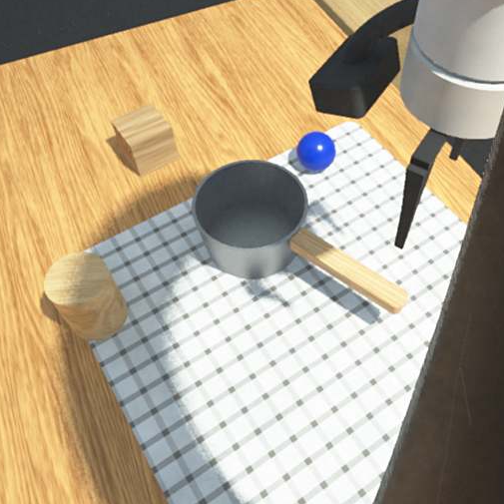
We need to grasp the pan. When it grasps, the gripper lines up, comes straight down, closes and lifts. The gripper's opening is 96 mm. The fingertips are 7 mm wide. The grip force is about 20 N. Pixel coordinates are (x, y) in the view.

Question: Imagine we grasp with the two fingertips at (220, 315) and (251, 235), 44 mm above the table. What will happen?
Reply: It's held firmly, and lifts cleanly.
